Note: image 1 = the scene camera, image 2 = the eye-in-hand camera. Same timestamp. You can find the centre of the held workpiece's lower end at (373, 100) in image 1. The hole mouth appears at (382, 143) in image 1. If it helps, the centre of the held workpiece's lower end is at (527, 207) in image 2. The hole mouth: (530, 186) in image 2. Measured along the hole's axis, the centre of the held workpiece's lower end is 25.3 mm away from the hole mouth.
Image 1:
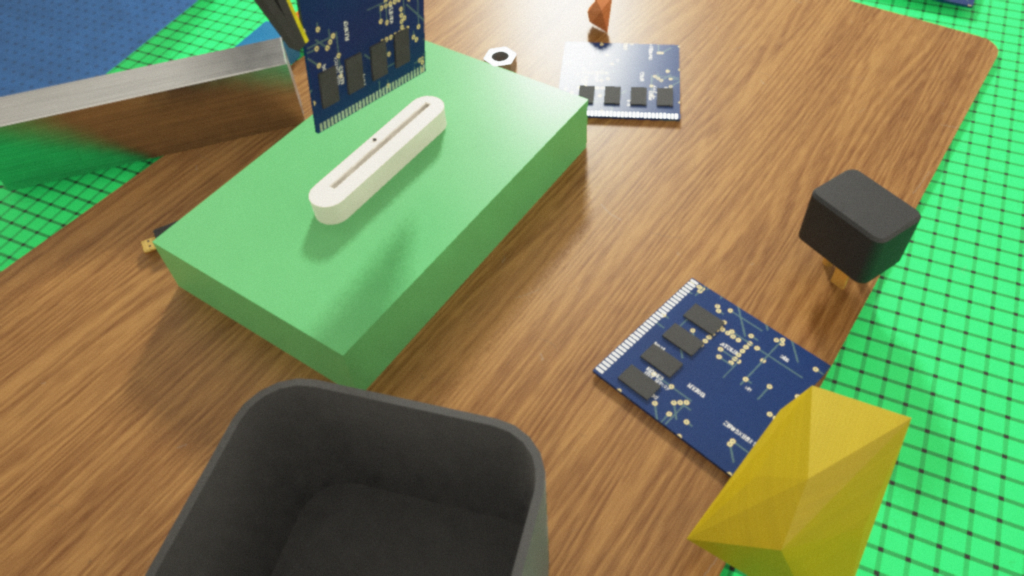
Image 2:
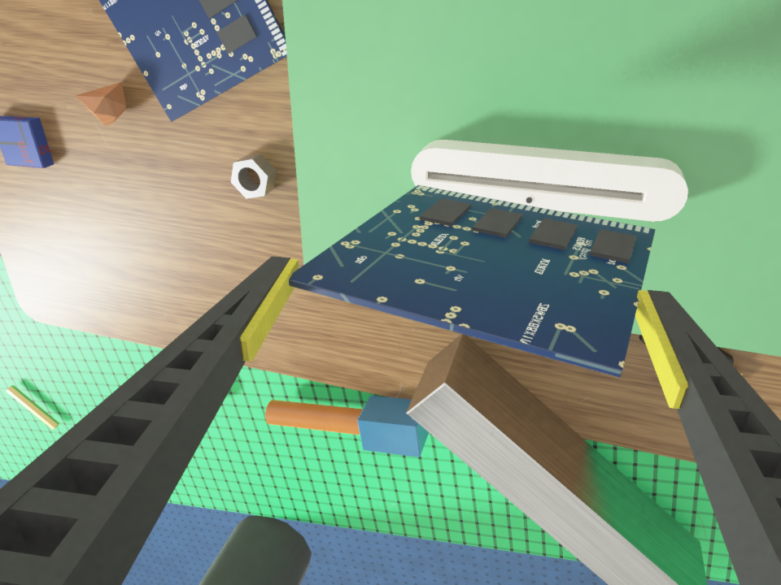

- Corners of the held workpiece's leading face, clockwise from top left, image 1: (317, 131), (421, 71), (424, 72), (320, 133)
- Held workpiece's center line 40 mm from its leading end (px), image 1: (366, 8)
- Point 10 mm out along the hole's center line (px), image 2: (527, 196)
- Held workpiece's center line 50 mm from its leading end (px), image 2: (466, 283)
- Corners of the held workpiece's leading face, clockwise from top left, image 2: (422, 185), (650, 227), (649, 233), (421, 190)
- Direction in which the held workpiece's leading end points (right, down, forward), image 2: [0.43, -0.42, 0.80]
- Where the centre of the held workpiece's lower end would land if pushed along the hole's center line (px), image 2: (536, 178)
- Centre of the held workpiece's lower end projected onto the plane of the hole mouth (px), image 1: (384, 147)
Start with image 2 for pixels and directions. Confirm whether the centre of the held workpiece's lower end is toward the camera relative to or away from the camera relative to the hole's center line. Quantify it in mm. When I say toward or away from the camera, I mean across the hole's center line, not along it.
Toward, 2.7 mm
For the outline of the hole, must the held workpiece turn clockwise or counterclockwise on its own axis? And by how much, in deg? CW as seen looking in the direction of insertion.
Counterclockwise, 1°
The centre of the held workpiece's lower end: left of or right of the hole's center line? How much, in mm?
Right, 1.0 mm
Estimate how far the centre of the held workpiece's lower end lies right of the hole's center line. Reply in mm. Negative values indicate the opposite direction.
+1.0
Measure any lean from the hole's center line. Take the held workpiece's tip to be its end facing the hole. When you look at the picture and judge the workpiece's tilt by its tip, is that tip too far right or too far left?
The tip is too far right.
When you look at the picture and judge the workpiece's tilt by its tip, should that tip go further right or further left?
The tip should go further left.
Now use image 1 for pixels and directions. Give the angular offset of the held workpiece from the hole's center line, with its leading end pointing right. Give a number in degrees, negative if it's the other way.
-7
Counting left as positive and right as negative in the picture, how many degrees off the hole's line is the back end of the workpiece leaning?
-7°
